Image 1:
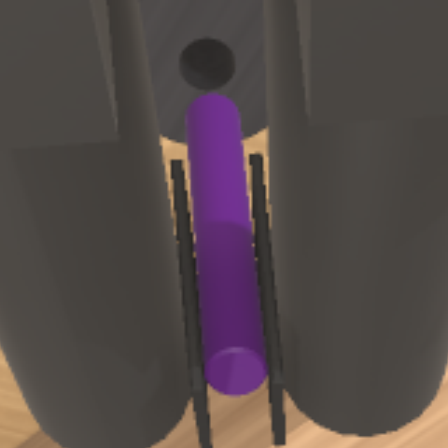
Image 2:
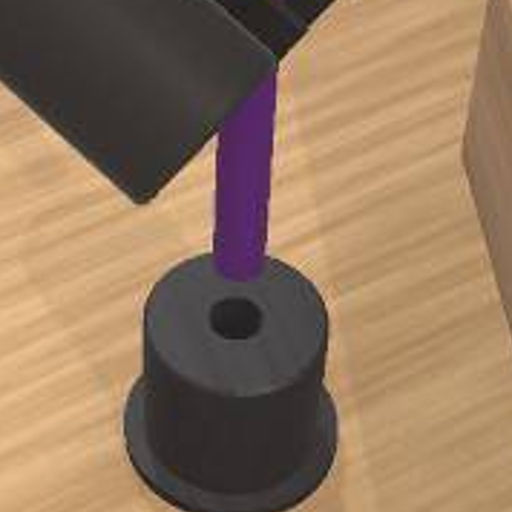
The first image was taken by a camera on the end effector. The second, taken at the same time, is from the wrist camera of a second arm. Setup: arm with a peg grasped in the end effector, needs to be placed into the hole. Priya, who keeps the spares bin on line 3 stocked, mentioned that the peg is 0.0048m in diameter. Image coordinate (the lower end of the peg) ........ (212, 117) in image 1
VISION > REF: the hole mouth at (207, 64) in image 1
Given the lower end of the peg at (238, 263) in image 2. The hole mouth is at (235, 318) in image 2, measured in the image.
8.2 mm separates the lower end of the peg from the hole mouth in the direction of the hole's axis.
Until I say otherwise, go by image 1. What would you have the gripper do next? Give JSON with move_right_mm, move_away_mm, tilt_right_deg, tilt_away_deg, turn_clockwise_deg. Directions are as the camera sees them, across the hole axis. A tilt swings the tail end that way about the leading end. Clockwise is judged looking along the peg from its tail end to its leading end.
{"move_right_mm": 0.0, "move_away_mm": 0.0, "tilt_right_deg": 0, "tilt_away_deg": 0, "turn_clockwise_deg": 0}
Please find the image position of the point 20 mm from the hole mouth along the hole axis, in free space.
(219, 198)
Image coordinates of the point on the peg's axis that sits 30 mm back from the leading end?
(233, 341)
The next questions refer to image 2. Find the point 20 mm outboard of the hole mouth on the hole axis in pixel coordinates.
(243, 177)
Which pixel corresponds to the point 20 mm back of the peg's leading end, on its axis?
(246, 112)
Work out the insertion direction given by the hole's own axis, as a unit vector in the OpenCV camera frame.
[0.08, 0.68, 0.73]
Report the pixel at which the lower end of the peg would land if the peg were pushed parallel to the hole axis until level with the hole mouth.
(235, 318)
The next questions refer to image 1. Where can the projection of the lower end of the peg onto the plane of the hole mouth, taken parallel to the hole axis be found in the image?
(207, 64)
